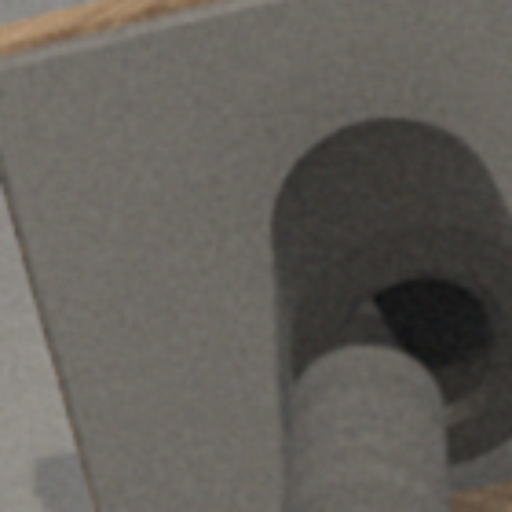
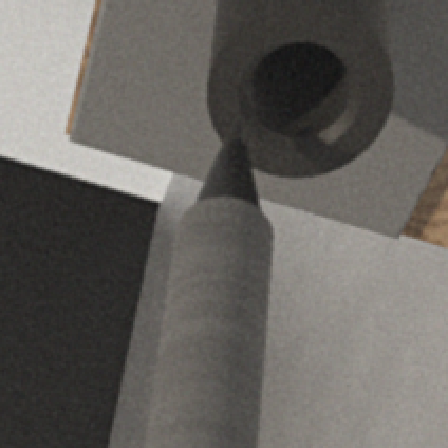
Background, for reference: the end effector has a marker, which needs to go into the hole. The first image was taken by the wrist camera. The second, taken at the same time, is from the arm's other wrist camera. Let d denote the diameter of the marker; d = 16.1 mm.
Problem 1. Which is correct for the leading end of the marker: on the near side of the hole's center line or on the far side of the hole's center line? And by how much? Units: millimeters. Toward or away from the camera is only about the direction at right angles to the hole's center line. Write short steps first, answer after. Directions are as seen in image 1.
Image 1: leading end at (367, 306), hole at (424, 350)
Image 2: leading end at (236, 124), hole at (299, 96)
Let g be the gap along the axis, d the offset away from image 1's camera, and s the offset to the right in image 1
s ≈ -5.1 mm
In image 1 it looks -6.9 mm out along the axis: 0.42 g + 0.91 d + 0.02 s = -6.9
In image 2 it looks -10.7 mm across the axis (right is positive): 0.96 d + 0.28 s = -10.7
Solving: g = 4.7 mm, d = -9.7 mm
Final answer: Near side, 9.7 mm
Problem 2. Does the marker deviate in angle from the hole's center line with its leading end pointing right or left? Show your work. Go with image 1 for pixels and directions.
Leading end at (367, 306)
30 mm back along its center line: (366, 424)
If it were straight, that would be at (395, 415)
The difference has a component of 30.8 px left
At about 9.68 px/mm, that's 30.8 / 9.68 = 3.2 mm
Its back end leans asin(3.2 / 30) = 6° that way, so its leading end points right
Final answer: Right
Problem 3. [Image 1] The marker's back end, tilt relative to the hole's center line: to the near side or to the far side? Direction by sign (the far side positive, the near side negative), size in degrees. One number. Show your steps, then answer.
Leading end at (367, 306)
30 mm back along its center line: (366, 424)
If it were straight, that would be at (395, 415)
The difference has a component of 1.3 px to the far side
At about 8.61 px/mm, that's 1.3 / 8.61 = 0.2 mm
Its back end leans asin(0.2 / 30) = 0° that way
Final answer: 0
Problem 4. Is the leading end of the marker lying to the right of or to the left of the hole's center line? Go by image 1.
Left
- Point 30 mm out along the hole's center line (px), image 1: (460, 462)
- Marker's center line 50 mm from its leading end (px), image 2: (213, 339)
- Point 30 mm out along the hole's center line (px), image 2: (296, 200)
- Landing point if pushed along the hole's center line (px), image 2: (238, 109)
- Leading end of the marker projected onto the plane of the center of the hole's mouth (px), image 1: (363, 291)
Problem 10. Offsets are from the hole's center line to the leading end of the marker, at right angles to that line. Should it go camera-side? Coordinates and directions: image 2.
Yes.
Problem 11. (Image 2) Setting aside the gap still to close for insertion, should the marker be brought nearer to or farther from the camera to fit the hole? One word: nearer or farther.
nearer
